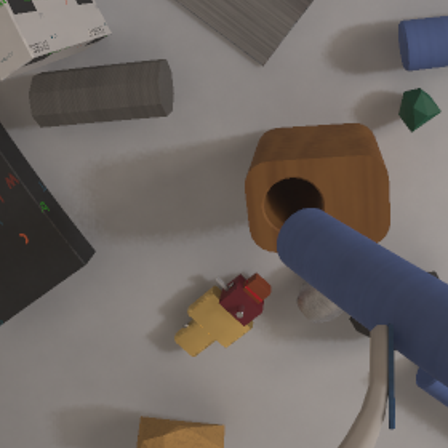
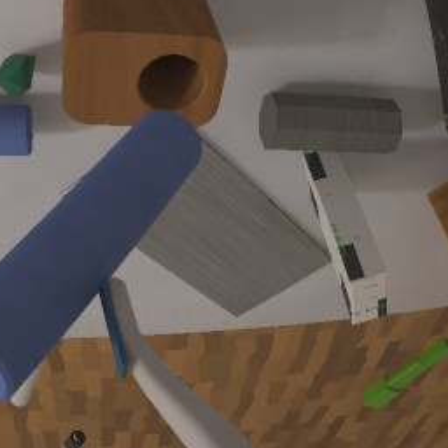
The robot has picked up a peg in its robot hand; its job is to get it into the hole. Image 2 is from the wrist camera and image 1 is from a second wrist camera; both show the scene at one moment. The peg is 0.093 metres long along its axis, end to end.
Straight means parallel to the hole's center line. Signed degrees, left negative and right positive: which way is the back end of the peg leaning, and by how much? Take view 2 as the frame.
-29.1°

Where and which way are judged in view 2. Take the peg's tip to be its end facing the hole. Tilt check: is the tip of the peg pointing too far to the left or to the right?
right

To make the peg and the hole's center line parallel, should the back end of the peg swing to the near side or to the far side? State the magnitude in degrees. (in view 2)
far side, 13.1°

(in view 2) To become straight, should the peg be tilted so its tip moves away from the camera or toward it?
It should be tilted so its tip moves toward the camera.
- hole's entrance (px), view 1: (293, 206)
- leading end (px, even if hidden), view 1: (303, 237)
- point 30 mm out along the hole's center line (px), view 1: (290, 240)
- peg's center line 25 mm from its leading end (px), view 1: (348, 268)
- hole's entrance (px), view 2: (172, 84)
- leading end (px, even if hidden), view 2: (169, 140)
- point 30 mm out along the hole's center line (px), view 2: (185, 143)
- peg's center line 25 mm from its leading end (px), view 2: (130, 187)
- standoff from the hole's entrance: 28.8 mm
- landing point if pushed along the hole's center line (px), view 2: (158, 84)
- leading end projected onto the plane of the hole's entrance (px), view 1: (305, 205)

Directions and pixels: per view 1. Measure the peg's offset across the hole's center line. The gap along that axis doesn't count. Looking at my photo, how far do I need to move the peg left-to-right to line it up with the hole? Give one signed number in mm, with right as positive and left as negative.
-4.2 mm

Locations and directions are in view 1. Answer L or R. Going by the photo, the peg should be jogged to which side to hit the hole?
L
